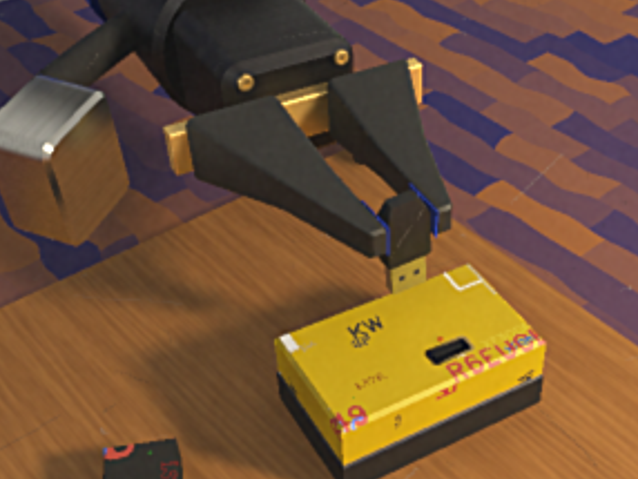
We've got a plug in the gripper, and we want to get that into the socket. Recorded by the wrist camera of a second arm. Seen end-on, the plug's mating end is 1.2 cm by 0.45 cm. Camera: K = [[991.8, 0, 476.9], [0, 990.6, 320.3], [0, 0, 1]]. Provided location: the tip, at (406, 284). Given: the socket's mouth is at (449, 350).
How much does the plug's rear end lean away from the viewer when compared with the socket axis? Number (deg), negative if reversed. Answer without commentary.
-1
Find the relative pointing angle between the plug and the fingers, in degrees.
90°
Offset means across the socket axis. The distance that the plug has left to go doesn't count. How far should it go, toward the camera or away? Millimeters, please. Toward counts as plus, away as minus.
+22 mm
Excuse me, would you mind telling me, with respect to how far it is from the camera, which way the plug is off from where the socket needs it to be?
Too far from the camera
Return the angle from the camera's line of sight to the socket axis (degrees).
45°
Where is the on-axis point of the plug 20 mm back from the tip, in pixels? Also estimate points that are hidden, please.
(403, 235)
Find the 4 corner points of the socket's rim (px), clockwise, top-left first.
(426, 352), (462, 337), (472, 348), (436, 363)
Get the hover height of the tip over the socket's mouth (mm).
7 mm
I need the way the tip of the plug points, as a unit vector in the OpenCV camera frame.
[-0.01, 0.71, 0.71]
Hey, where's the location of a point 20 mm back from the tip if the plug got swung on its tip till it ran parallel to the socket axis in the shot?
(406, 234)
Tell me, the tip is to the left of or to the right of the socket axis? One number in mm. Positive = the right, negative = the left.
-14
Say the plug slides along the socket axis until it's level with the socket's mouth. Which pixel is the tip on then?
(406, 301)
